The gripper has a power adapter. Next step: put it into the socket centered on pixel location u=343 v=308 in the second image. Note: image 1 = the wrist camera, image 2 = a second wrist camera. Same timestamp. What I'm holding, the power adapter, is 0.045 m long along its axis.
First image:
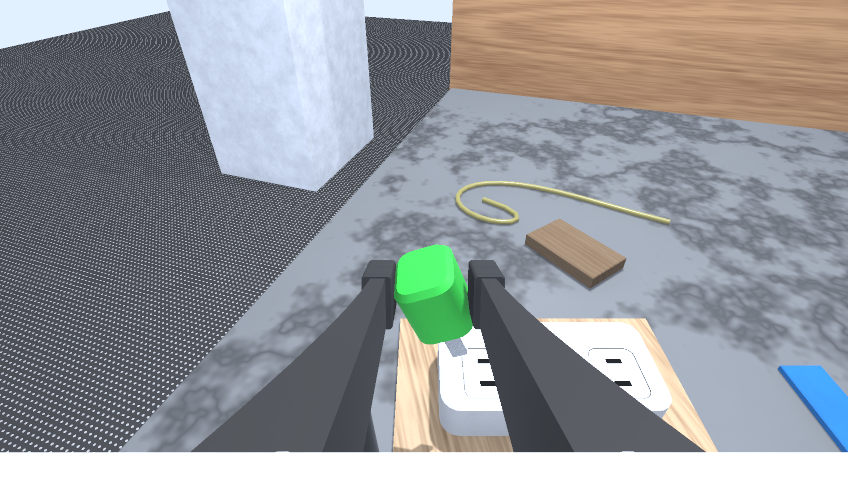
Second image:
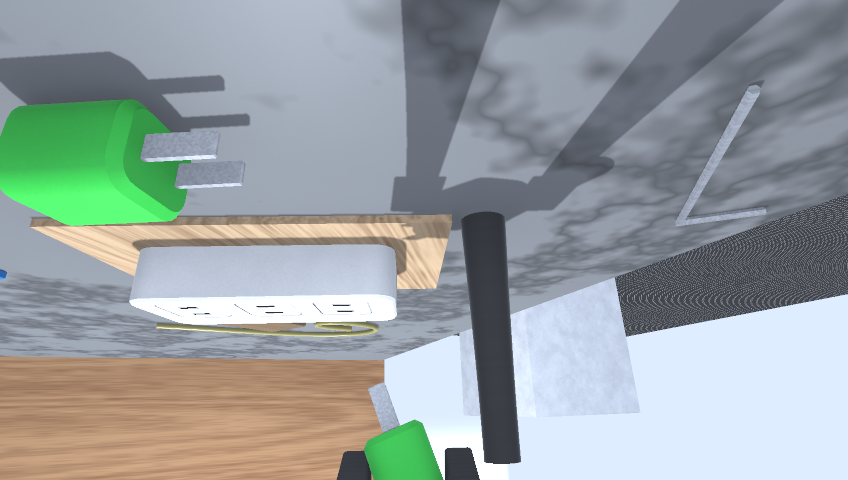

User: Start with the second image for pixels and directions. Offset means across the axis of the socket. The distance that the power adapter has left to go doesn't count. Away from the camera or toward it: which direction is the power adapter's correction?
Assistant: Away from the camera.
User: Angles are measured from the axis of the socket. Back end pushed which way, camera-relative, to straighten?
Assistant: Away from the camera.
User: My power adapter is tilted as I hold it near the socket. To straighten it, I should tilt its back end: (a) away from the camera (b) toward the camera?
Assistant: a
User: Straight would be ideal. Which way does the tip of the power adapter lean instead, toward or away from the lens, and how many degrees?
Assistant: Away from the lens, 4°
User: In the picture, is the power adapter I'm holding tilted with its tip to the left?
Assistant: Yes
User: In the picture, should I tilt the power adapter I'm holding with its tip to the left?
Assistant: No
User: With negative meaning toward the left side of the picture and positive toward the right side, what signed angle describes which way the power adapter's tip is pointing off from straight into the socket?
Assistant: -20°
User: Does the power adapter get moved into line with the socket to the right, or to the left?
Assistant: left
